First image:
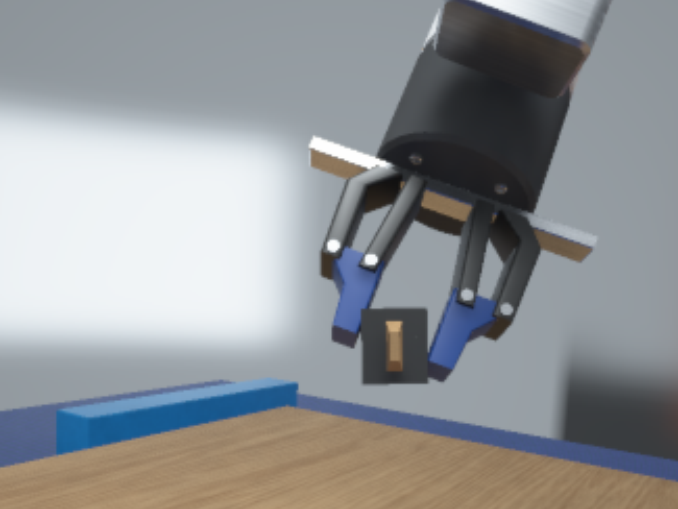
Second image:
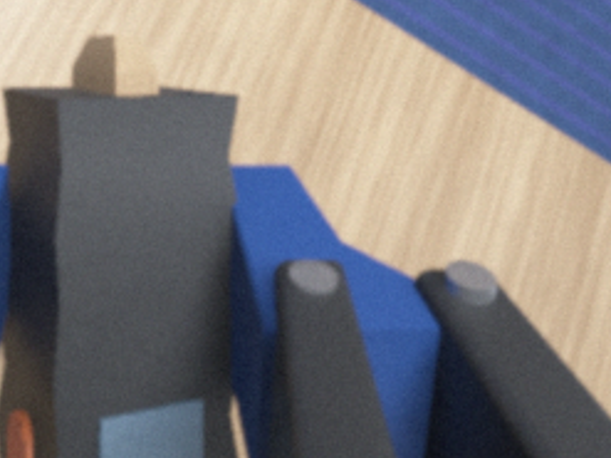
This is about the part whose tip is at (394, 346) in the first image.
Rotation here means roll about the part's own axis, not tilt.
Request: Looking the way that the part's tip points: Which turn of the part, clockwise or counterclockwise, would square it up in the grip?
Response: counterclockwise

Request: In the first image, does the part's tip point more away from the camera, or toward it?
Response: toward

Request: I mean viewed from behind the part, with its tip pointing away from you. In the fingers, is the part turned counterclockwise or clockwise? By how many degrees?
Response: clockwise, 22°
